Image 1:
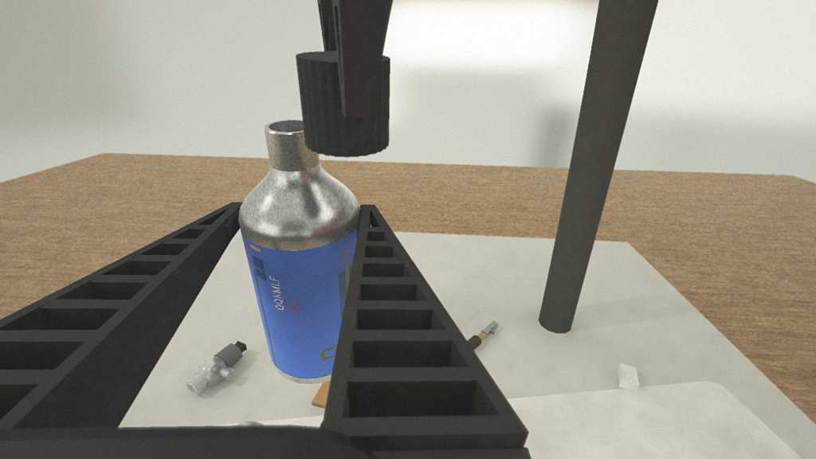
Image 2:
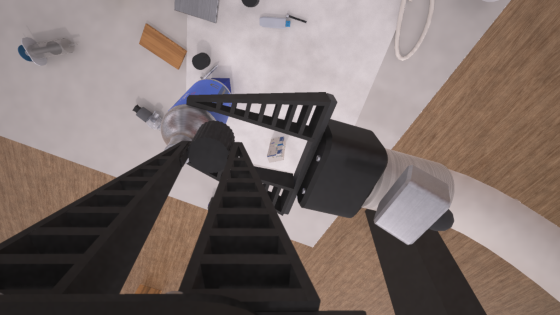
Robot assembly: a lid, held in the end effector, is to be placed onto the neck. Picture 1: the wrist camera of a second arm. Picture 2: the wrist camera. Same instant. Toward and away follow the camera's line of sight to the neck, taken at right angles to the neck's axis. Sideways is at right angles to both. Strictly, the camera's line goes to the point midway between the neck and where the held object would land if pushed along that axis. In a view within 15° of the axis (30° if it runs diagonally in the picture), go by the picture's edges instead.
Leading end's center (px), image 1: x=347, y=142
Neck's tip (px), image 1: x=290, y=125
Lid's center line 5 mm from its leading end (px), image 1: x=347, y=125
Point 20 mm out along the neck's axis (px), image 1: x=282, y=63
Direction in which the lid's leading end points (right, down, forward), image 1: [-0.05, 0.85, 0.53]
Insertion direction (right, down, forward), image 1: [-0.05, 0.85, 0.53]
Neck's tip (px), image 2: x=176, y=155
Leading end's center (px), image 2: x=216, y=137
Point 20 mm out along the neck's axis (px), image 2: x=166, y=172
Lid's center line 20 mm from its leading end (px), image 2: x=209, y=153
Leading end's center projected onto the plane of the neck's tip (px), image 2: x=217, y=135
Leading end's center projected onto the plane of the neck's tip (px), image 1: x=348, y=151
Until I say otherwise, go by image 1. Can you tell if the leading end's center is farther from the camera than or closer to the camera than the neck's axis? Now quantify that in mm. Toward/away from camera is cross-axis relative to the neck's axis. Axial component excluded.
Closer, 28.2 mm
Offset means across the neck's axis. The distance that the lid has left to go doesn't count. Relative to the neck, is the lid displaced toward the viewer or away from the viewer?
Toward the viewer
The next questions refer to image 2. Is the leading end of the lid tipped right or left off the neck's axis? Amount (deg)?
0°
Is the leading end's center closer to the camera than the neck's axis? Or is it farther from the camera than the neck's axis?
Closer
